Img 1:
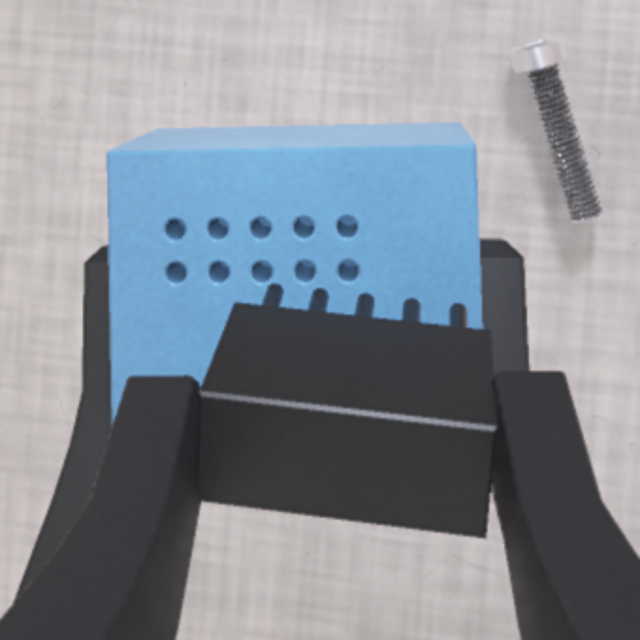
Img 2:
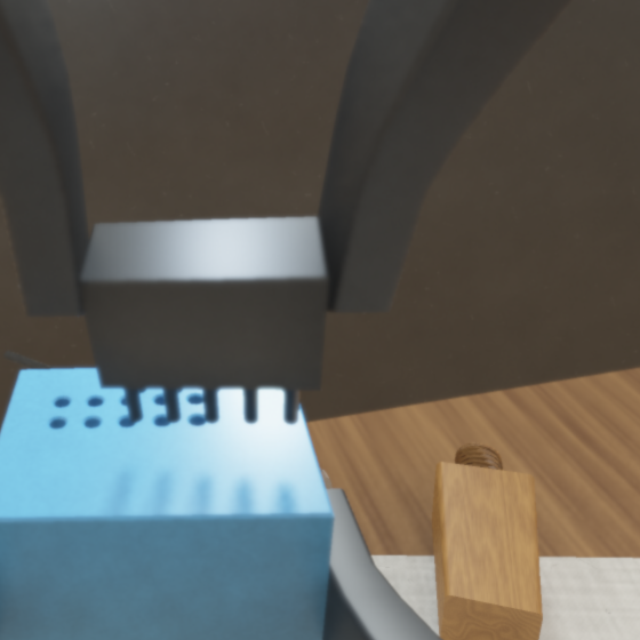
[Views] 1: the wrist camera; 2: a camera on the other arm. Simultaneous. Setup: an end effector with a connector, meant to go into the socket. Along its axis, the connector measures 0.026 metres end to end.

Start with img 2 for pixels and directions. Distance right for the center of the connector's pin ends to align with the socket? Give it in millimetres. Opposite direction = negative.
-12
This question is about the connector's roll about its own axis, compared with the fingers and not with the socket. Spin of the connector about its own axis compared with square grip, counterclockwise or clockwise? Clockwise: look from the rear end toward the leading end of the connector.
Clockwise
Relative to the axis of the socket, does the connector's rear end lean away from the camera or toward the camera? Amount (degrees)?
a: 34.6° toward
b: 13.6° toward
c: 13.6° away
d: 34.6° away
b
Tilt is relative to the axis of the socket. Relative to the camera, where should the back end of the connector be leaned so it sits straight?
Away from the camera
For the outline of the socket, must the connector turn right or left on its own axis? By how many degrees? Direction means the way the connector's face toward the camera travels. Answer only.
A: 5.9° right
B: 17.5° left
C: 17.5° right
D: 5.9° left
A
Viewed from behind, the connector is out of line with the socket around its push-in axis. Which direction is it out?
Clockwise
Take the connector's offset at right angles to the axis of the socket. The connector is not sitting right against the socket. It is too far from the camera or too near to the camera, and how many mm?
Too near to the camera, by 7 mm.
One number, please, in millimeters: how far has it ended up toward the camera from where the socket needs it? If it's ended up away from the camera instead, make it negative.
+7 mm
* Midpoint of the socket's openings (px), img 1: (261, 250)
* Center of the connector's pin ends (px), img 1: (364, 322)
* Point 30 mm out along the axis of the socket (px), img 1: (224, 314)
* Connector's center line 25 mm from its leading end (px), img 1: (343, 457)
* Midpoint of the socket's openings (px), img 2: (127, 410)
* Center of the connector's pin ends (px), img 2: (212, 402)
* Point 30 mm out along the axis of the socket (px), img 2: (115, 221)
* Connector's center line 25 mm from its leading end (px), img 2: (202, 257)
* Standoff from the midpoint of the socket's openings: 6 mm
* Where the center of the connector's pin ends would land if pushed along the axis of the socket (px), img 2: (212, 438)
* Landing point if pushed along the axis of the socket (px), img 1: (365, 308)
